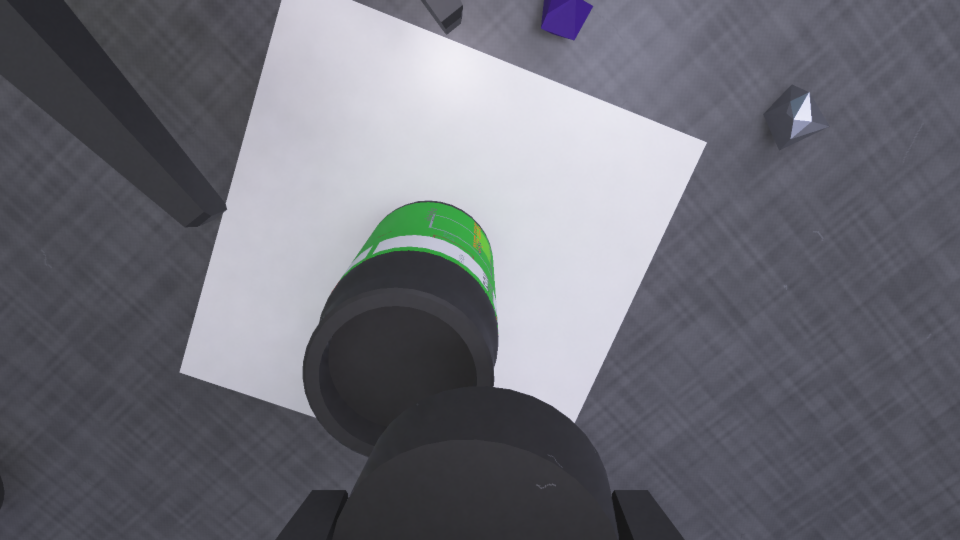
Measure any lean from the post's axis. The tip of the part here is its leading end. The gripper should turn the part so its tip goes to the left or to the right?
So the tip goes to the left.

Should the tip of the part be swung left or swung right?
It should be swung left.

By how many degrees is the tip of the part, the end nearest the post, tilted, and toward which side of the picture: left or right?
6° to the right

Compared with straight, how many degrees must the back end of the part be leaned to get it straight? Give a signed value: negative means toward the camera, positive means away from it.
+3°

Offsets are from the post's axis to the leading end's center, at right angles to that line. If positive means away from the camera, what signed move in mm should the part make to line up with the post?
-13 mm

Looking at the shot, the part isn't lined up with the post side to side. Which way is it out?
Right

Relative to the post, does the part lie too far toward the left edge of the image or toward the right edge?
It lies too far toward the right edge.
